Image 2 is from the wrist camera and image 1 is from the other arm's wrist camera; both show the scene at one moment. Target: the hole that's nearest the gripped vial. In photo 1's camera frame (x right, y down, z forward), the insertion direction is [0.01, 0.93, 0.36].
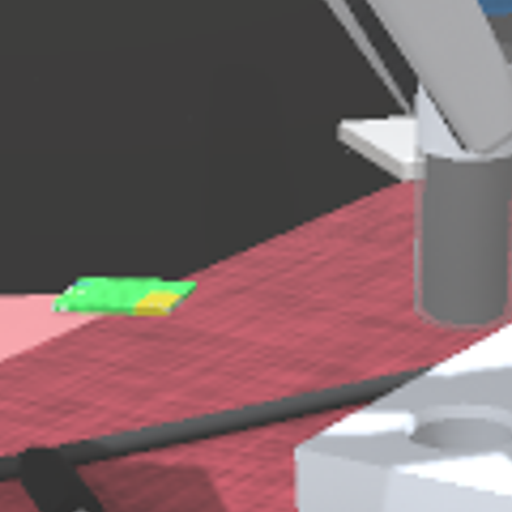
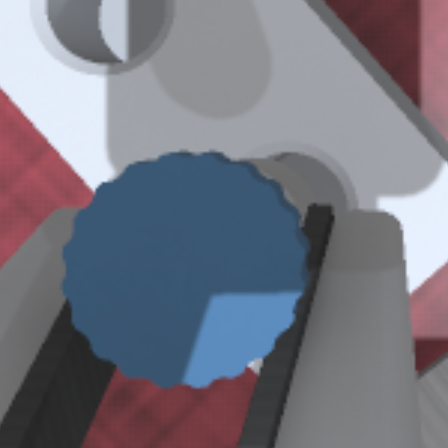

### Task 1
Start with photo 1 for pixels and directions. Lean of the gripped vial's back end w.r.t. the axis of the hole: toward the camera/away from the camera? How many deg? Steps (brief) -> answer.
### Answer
If it were straight, the gripped vial would be seen about 72° from end-on
It's seen about 67° from end-on
Its back end leans 72 - 67 = 5° toward the camera, so its tip points away from the camera
So: toward, 5 degrees

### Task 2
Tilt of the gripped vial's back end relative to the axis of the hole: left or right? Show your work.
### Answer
Tip at [463, 314]
20 mm back along its center line: [467, 189]
If it were straight, that would be at [462, 185]
The difference has a component of 5.0 px right
At about 6.77 px/mm, that's 5.0 / 6.77 = 0.7 mm
Its back end leans asin(0.7 / 20) = 2° that way, so its tip points left
So: right

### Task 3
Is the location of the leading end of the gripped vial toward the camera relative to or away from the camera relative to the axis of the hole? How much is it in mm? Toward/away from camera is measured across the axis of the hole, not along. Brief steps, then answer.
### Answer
Tip at [463, 314], hole at [462, 426]
Gap along the axis ≈ 17.9 mm
Pushed straight in, it lands at [464, 424]
Its miss has a component of 2.2 px away from the camera
Scale that way ≈ 2.34 px/mm
Offset = 2.2 / 2.34 = 0.9 mm
So: away, 0.9 mm
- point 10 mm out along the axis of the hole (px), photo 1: [462, 365]
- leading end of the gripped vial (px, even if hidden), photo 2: [255, 218]
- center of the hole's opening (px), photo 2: [286, 211]
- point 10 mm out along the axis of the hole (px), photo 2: [273, 217]
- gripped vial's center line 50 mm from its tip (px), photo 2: [194, 263]
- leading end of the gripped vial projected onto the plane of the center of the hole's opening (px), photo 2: [281, 207]
